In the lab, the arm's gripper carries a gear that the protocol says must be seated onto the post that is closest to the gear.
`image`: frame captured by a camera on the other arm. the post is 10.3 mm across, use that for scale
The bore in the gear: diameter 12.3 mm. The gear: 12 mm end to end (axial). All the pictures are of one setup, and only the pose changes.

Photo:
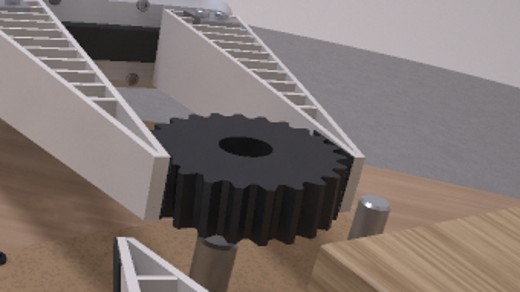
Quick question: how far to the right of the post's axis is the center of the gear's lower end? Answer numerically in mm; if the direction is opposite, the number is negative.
2.6
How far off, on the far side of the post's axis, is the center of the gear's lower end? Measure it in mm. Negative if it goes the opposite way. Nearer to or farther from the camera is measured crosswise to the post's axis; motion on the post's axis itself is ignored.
-3.2

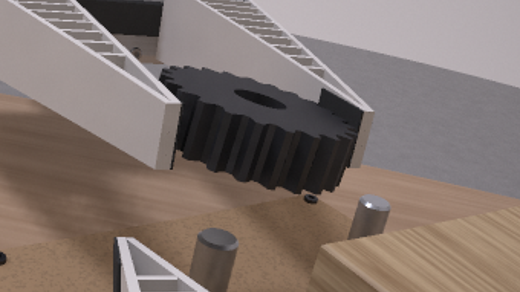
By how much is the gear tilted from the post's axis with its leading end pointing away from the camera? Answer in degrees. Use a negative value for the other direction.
-4
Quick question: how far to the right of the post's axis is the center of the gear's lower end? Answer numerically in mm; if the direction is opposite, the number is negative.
1.3
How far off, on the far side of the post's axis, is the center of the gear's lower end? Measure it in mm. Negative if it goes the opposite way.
-1.0

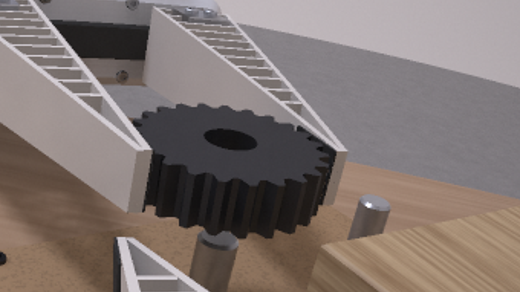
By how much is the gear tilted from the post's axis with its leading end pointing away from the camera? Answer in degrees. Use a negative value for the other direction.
3
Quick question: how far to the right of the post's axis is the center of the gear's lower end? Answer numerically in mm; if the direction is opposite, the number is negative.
-1.9

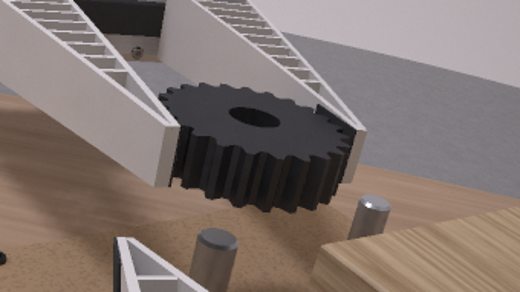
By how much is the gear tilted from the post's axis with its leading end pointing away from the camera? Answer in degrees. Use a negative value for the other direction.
2
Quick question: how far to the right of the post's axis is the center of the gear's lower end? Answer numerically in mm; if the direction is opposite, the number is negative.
1.9
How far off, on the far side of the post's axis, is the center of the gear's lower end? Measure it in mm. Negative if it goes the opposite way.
4.2

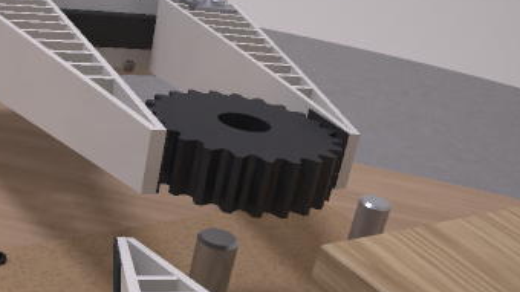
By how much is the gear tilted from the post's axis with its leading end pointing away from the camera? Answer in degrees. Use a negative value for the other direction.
0
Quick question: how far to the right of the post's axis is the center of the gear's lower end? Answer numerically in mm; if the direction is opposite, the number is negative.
0.0
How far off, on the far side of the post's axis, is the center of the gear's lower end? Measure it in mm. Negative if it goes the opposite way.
0.0

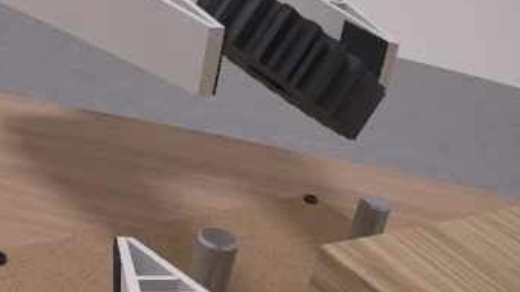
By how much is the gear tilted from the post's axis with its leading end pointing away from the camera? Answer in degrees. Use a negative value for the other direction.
-18
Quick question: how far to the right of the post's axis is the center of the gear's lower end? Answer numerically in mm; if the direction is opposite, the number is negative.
3.5
